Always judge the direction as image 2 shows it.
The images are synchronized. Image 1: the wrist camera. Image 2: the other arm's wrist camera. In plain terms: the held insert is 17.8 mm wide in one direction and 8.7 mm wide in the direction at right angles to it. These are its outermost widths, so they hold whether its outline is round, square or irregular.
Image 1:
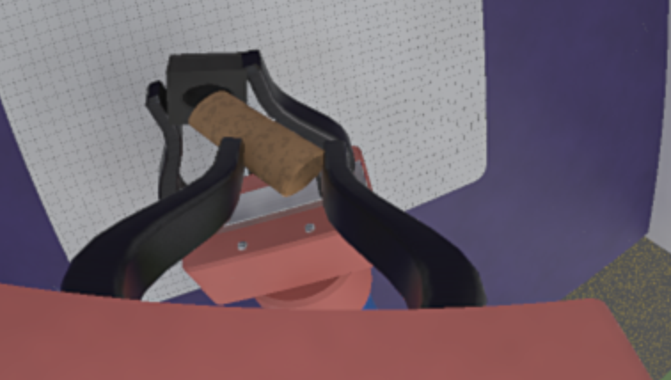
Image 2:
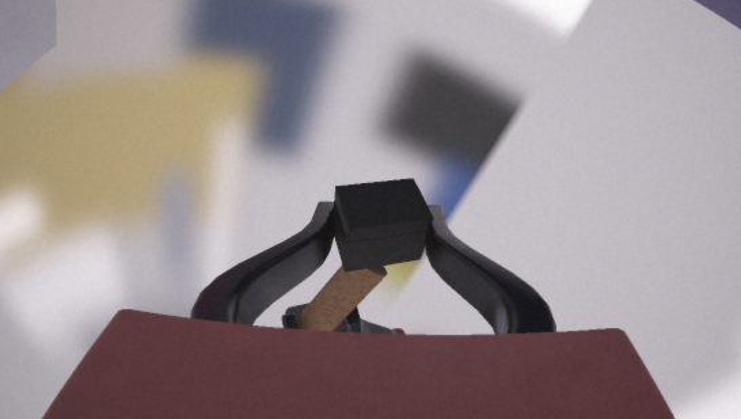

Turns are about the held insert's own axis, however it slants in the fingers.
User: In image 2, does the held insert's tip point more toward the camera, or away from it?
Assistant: Toward
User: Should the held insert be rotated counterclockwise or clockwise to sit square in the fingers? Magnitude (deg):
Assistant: Counterclockwise, 26.8 degrees
